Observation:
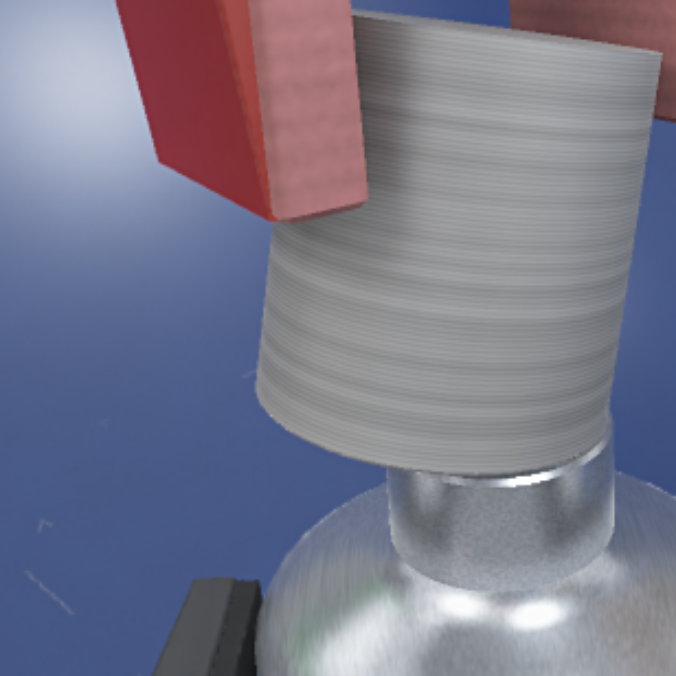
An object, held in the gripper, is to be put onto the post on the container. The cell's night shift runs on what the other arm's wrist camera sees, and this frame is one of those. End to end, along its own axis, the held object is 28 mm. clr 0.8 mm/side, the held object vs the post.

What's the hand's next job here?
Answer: Tilt the object's tail end 10° to the left and 6° toward the viewer, pivoting on its leading end. Shift the object 0.0051 m to the right and 0.0094 m away from the viewer. Then push it straight on.
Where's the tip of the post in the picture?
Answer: [498, 419]
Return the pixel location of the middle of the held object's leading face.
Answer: [433, 397]
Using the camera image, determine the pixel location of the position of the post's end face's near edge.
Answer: [505, 481]
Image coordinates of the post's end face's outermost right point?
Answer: [611, 411]
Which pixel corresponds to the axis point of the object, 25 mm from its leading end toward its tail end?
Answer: [476, 63]
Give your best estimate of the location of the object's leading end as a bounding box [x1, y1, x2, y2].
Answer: [255, 339, 605, 477]
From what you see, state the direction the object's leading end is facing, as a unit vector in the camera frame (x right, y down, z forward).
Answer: [-0.13, 0.98, 0.13]
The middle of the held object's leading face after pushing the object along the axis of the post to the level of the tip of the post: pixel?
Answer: [438, 484]
